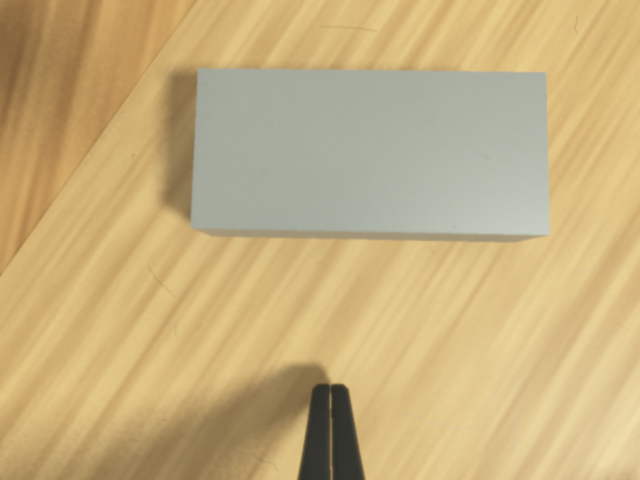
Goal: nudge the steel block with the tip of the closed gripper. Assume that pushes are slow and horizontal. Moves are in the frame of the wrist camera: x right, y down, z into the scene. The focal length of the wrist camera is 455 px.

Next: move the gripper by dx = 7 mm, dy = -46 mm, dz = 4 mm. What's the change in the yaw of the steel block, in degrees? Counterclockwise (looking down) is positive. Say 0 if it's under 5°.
0

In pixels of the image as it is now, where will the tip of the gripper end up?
(361, 186)

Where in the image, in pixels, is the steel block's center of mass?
(366, 161)

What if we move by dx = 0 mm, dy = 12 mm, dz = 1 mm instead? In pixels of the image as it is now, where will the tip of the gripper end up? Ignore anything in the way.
(330, 440)

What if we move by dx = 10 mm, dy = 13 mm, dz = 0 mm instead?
(376, 450)

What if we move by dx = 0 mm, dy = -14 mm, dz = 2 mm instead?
(330, 328)
